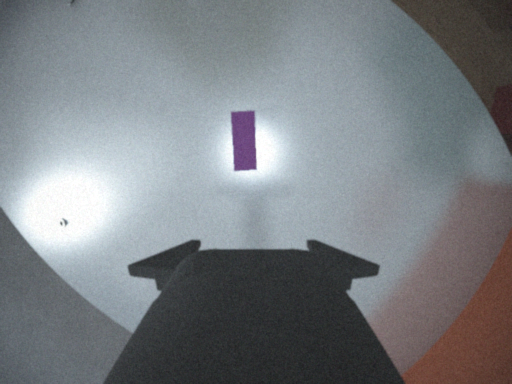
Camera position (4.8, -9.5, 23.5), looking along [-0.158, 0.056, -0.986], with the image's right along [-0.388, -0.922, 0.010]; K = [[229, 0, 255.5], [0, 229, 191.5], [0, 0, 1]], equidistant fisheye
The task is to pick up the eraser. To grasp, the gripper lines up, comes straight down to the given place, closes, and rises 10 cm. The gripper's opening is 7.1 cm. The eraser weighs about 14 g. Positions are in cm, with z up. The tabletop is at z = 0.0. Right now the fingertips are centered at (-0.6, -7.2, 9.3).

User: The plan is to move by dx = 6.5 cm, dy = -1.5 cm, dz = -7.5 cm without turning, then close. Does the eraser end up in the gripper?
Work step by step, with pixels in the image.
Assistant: Open fingertips: (203, 146) and (278, 145)
Their height above the table: 1.9 cm
Way in: clear.
Between the pads: nothing. They close 0.6 cm short of it.
Answer: No.

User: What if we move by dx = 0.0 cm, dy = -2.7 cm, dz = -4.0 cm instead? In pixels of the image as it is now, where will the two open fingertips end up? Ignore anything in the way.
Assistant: (240, 212) and (325, 211)

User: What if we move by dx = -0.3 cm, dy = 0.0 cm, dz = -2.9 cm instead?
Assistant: (210, 232) and (299, 232)

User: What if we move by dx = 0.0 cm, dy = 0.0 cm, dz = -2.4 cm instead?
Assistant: (207, 231) and (299, 231)

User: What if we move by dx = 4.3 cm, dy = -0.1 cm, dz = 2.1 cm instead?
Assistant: (162, 188) and (290, 188)
